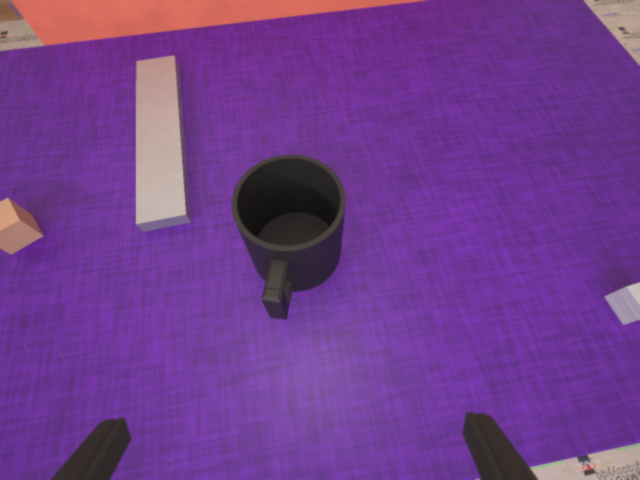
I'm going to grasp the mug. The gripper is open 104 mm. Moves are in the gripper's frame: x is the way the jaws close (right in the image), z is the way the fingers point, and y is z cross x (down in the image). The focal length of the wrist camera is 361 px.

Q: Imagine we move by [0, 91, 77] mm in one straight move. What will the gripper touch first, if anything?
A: Nothing

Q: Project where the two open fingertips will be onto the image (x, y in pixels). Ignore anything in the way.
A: [223, 425] and [395, 422]

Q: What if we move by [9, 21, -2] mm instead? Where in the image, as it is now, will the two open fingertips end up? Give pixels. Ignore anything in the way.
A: [168, 477] and [484, 472]

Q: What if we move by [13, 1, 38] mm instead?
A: [204, 348] and [459, 343]
